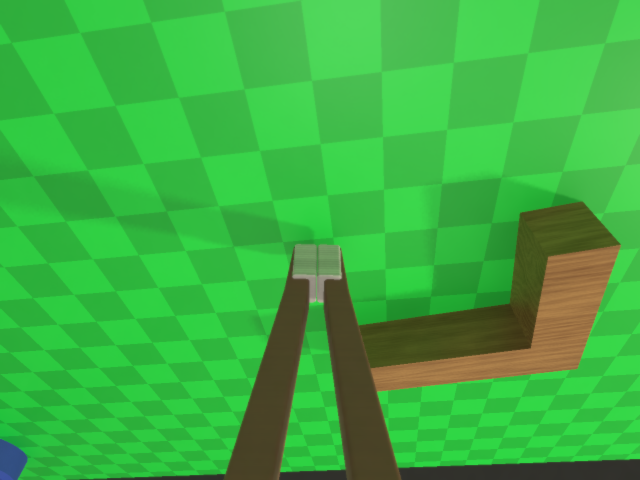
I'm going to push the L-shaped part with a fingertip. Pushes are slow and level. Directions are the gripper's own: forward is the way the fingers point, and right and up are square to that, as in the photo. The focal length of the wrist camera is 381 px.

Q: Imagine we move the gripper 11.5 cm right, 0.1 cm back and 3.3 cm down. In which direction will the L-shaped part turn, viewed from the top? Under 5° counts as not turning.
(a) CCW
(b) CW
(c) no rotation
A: b

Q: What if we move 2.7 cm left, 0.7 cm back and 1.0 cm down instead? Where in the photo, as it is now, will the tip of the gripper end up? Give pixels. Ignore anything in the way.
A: (248, 286)
